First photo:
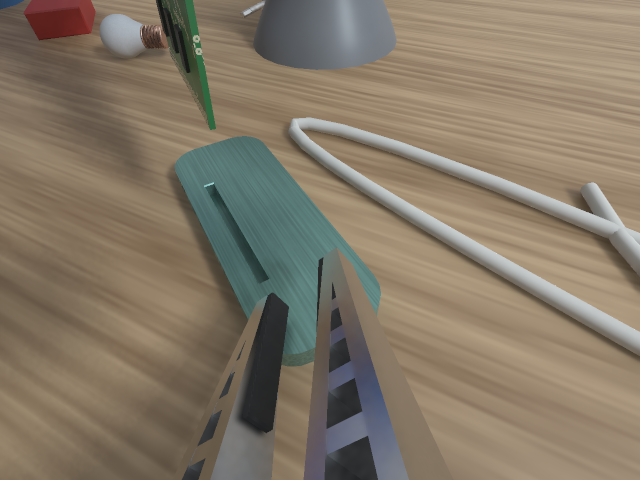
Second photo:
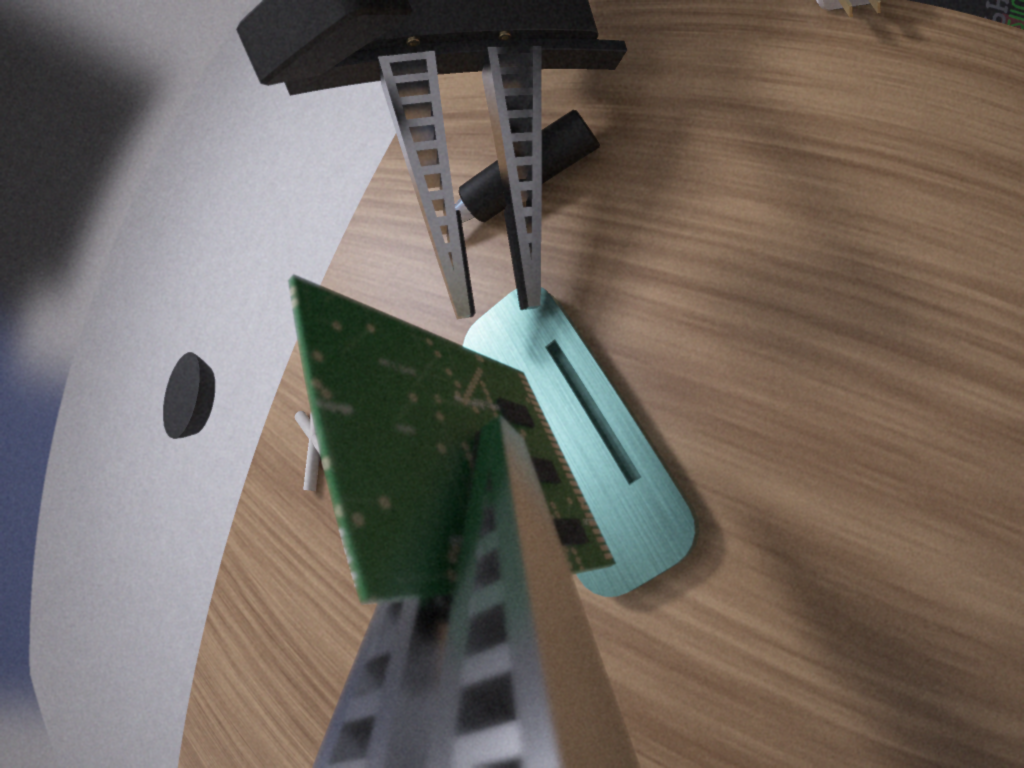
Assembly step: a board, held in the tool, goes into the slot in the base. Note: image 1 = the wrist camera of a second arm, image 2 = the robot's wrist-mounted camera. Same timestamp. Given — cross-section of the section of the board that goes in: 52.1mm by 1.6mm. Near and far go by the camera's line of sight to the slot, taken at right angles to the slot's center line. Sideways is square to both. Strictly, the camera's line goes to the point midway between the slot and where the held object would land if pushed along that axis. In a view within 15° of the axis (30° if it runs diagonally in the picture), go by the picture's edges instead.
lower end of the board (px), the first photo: [190, 88]
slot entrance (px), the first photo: [233, 226]
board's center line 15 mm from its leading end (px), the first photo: [179, 35]
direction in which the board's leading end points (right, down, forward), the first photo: [-0.06, 0.67, 0.74]
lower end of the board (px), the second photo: [564, 463]
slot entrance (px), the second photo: [590, 407]
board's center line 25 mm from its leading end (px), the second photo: [501, 450]
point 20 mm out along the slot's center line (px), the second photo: [563, 393]
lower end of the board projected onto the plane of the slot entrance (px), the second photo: [619, 476]
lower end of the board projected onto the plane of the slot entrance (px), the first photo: [220, 186]

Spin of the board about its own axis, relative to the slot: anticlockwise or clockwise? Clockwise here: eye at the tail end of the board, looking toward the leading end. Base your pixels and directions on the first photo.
clockwise

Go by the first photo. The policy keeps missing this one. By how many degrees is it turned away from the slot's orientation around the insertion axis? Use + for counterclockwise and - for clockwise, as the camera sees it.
-3.1°

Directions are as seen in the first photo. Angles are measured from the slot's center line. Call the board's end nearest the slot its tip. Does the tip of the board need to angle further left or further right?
Further right

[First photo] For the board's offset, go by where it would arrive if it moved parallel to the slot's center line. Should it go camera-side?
Yes.

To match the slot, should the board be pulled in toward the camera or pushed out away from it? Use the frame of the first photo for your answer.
Pulled in
